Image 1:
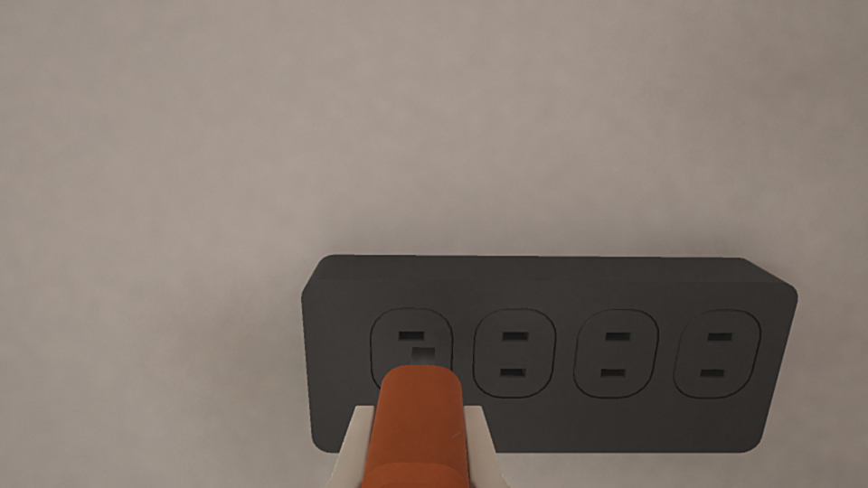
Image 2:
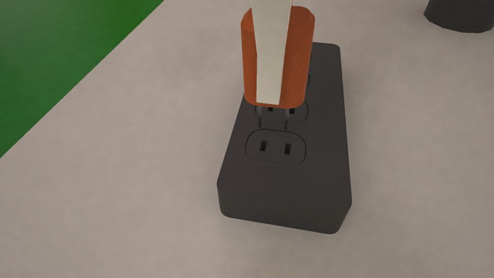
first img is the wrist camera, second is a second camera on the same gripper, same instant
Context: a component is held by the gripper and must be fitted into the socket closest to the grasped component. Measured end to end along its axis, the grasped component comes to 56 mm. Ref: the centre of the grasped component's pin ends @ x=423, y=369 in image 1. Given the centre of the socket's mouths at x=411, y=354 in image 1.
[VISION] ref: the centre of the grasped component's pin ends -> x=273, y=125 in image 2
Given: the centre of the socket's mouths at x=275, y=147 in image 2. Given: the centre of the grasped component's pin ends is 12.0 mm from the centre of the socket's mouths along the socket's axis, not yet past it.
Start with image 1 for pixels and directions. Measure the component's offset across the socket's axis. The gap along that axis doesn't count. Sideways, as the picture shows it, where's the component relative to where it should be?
Too far right
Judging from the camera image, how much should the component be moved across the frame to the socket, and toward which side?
3.6 mm toward the left
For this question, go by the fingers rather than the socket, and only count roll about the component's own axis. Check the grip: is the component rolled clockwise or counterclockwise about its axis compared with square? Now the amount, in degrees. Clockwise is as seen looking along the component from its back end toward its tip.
0 deg
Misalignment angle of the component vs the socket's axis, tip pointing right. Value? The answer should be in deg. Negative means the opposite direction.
1
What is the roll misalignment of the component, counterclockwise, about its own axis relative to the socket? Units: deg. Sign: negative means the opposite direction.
0
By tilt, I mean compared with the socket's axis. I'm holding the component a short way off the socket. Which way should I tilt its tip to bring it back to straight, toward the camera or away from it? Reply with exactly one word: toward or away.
toward
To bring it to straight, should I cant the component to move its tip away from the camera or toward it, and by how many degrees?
Tip toward the camera, 2°
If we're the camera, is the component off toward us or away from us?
toward us
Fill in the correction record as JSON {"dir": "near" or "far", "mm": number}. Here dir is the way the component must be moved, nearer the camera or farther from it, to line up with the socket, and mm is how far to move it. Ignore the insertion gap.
{"dir": "far", "mm": 2.5}
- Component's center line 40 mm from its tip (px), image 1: x=417, y=470
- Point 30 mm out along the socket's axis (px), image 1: x=408, y=417
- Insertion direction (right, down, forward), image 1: [-0.01, -0.32, 0.95]
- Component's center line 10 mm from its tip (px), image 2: x=274, y=110
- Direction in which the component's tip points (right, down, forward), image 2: [0.04, 0.67, 0.74]
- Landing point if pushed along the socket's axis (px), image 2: x=271, y=141
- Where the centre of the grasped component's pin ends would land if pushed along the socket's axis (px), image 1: x=423, y=347
